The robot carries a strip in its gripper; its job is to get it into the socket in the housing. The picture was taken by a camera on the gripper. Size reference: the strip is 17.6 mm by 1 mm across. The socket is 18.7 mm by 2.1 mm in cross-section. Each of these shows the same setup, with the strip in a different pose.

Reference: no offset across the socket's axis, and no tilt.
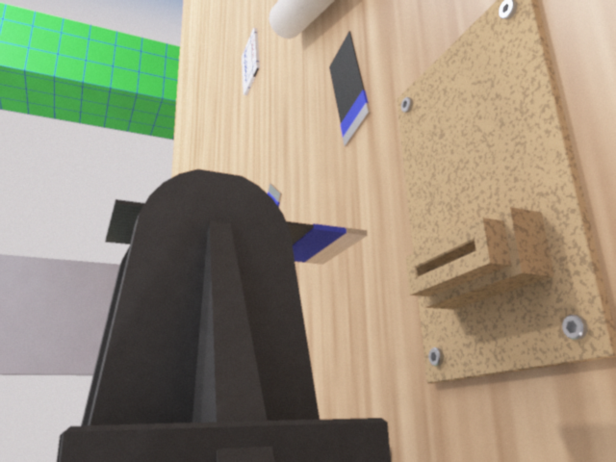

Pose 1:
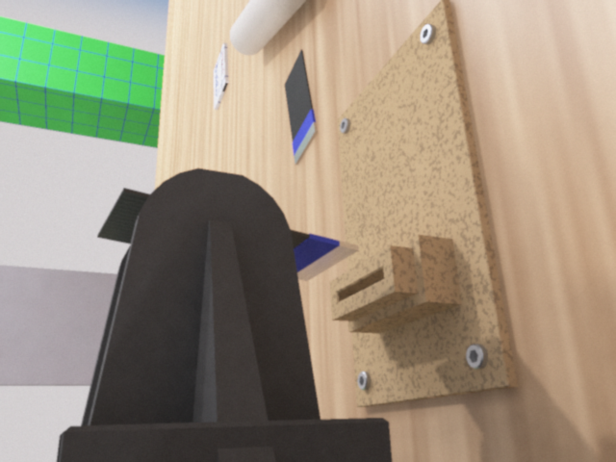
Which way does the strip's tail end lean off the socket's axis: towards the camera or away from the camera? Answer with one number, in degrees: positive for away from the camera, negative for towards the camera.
-5
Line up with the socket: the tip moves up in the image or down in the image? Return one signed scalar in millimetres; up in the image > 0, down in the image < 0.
-4
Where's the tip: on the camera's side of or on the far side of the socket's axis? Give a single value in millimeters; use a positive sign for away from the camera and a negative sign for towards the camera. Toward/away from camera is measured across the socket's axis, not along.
-3
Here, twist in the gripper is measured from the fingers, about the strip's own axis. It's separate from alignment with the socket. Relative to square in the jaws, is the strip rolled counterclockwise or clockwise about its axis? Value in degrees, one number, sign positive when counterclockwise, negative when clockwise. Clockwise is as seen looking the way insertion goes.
+5
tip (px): [331, 264]
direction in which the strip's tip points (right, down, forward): [0.86, 0.22, 0.46]
